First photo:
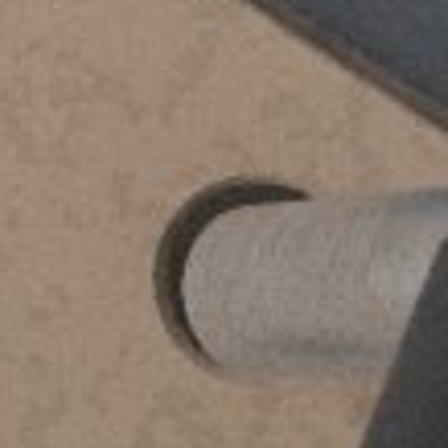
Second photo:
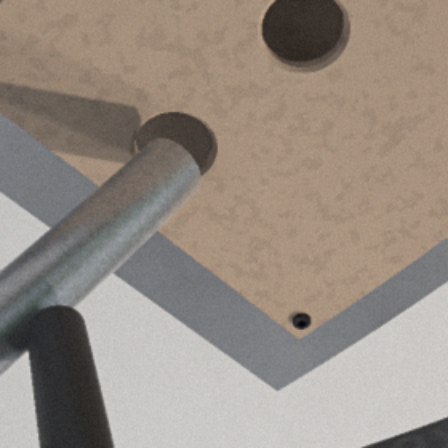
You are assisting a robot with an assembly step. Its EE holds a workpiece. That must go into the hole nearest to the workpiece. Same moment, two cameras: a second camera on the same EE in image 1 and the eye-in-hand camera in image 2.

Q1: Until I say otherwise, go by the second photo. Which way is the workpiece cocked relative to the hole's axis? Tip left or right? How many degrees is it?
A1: 34° right

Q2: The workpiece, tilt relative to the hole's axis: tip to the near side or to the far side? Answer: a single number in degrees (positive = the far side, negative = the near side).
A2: -7

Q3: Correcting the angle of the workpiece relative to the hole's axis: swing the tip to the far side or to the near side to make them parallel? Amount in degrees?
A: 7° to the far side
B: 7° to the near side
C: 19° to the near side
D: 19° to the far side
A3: A
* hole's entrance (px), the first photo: (261, 282)
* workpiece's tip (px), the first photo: (258, 291)
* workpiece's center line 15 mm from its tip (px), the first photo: (354, 288)
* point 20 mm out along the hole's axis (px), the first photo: (253, 331)
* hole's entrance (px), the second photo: (174, 148)
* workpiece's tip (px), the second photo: (173, 167)
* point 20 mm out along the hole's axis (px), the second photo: (171, 204)
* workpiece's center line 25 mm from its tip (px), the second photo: (98, 235)
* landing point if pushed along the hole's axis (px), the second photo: (173, 150)
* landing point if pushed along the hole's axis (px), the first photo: (261, 276)
